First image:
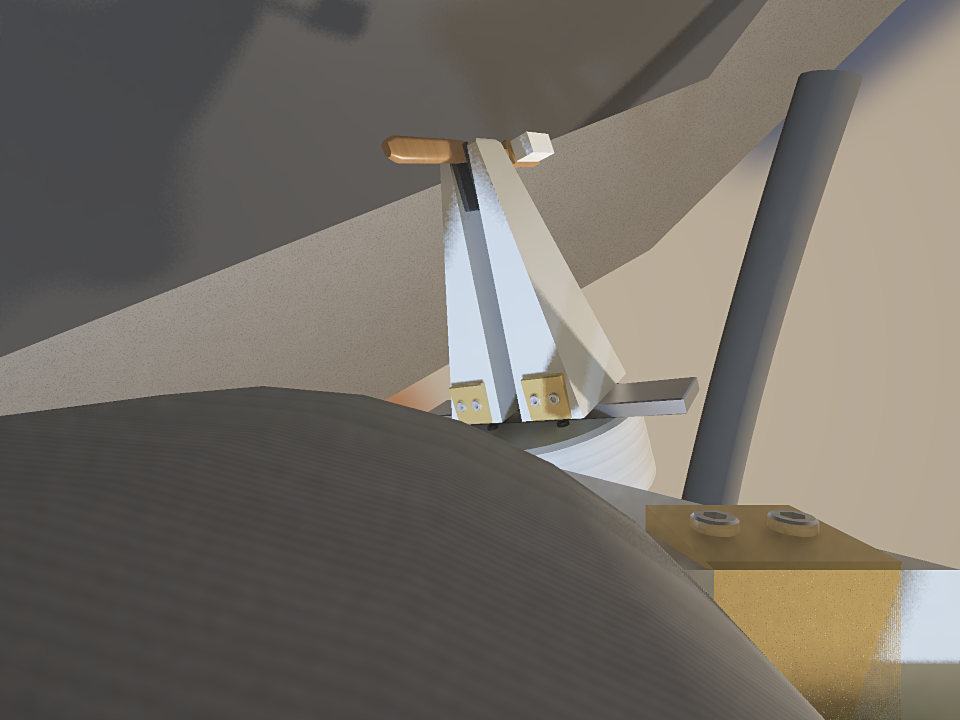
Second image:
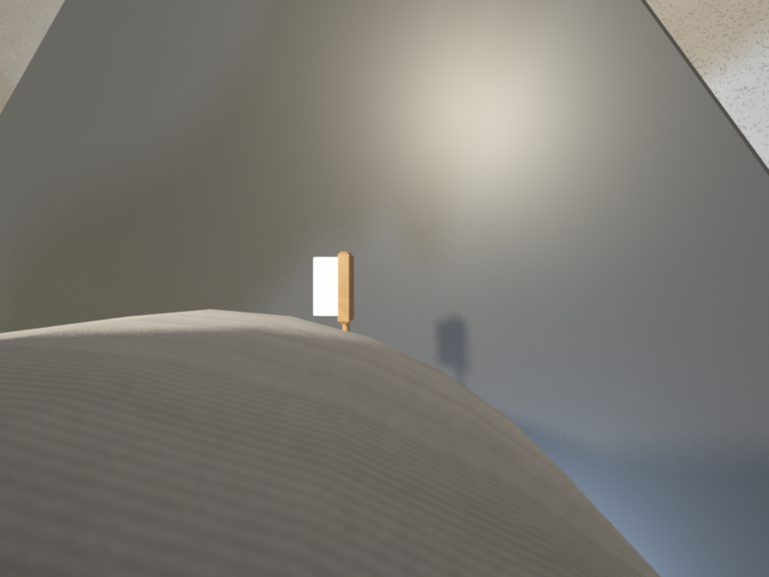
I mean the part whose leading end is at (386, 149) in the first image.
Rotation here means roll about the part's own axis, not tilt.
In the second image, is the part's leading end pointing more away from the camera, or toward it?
away

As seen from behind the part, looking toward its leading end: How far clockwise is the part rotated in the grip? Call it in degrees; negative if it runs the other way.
+5
